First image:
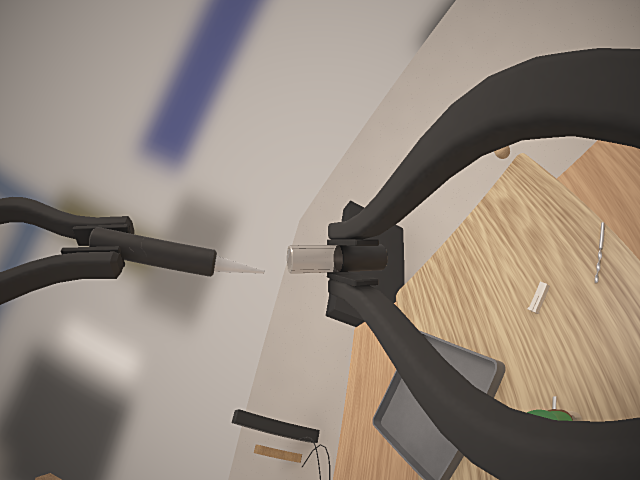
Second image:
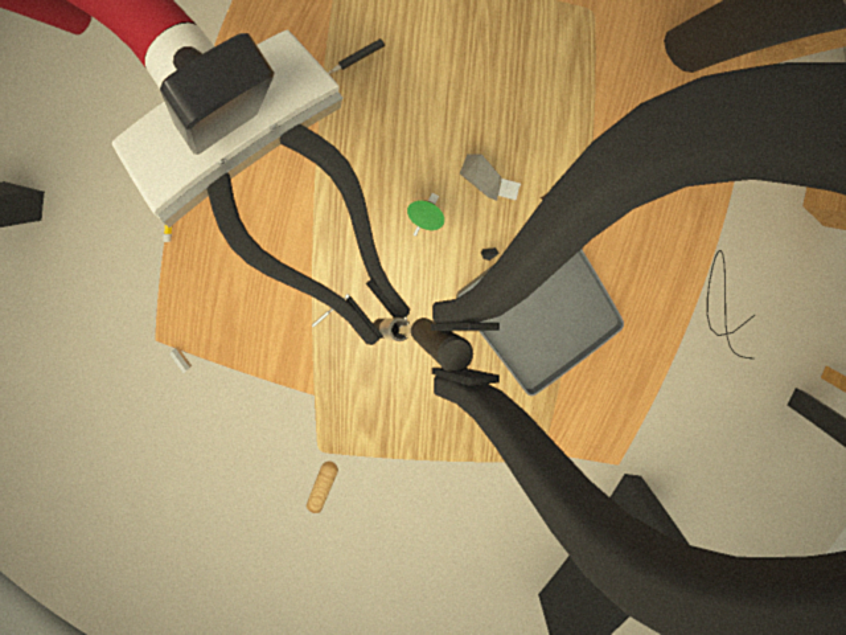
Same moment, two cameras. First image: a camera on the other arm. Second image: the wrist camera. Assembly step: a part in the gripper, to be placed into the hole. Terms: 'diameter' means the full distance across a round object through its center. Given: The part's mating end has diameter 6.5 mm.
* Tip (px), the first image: (264, 271)
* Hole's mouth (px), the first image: (289, 259)
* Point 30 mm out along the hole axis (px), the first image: (215, 260)
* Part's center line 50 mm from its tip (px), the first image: (144, 250)
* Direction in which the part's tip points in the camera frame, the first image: [0.94, 0.18, 0.30]
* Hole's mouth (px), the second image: (400, 329)
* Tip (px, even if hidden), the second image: (415, 324)
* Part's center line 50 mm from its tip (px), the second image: (438, 341)
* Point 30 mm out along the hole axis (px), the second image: (419, 331)
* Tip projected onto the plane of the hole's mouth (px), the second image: (408, 324)
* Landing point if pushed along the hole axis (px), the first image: (288, 271)
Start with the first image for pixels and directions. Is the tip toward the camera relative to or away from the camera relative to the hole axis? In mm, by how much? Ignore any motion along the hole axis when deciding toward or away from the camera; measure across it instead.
Away, 1 mm
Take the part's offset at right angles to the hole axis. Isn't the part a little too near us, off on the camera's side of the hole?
No
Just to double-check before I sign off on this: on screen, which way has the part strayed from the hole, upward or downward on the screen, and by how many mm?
Downward, 5 mm
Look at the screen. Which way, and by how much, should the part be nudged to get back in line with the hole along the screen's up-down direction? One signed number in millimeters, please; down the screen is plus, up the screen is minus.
-5 mm
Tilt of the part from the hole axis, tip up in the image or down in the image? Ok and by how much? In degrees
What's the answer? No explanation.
Down, 10 deg
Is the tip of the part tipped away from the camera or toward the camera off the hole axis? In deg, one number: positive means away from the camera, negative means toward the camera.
1
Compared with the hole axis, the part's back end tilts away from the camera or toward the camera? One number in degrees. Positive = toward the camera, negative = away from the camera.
1
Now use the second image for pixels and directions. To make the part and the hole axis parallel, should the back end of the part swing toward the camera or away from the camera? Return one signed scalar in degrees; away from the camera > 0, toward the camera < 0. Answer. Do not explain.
8
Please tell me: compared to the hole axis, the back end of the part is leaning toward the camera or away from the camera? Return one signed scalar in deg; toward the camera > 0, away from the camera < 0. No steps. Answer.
8
